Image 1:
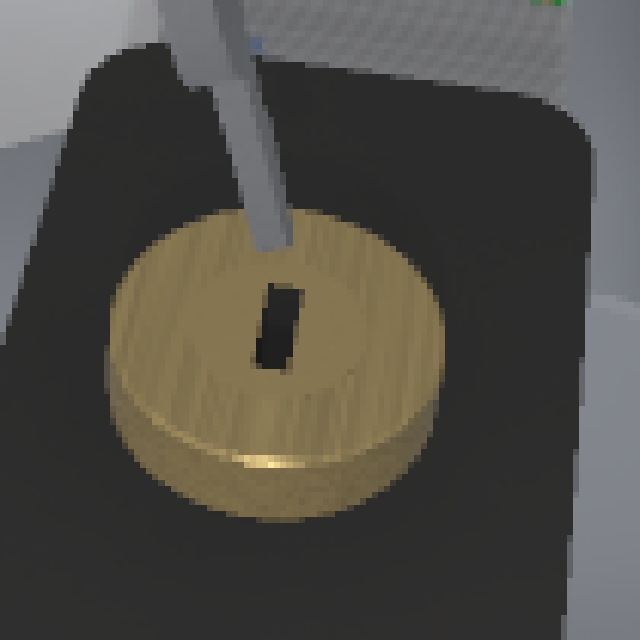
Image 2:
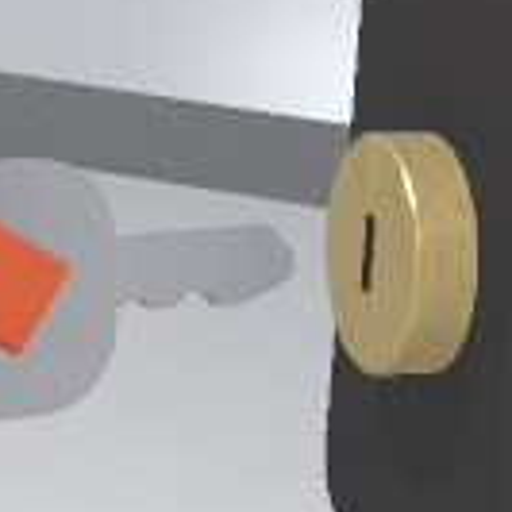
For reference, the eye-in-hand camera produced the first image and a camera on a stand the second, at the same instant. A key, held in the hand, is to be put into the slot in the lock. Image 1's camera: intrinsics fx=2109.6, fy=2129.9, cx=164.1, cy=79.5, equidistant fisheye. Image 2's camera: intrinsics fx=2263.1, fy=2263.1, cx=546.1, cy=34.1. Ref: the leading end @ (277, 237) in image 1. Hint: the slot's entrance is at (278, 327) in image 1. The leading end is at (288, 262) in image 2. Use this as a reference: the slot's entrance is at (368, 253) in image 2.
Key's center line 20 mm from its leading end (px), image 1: (225, 38)
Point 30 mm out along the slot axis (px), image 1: (304, 41)
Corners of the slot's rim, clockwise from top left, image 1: (268, 283), (303, 289), (288, 372), (251, 366)
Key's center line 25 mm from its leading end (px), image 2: (85, 281)
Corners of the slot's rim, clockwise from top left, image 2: (366, 212), (376, 218), (370, 295), (360, 288)
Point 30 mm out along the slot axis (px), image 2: (104, 261)
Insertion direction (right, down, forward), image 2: [0.89, 0.02, 0.45]
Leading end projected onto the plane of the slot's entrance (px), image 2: (370, 259)
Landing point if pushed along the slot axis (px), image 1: (270, 321)
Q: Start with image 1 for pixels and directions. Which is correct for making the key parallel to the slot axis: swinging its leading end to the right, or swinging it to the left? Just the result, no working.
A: Left
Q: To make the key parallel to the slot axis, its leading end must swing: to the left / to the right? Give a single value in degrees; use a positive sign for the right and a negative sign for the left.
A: -14
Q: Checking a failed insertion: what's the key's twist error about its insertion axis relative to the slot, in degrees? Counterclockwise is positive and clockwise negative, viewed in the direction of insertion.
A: 11°
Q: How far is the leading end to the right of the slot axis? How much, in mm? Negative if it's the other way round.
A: -0.7
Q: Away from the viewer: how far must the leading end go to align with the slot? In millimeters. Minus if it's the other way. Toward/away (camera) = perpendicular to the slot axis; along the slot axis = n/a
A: -0.6
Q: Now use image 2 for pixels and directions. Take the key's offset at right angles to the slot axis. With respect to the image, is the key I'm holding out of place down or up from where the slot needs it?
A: down
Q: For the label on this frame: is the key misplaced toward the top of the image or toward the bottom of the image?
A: Bottom
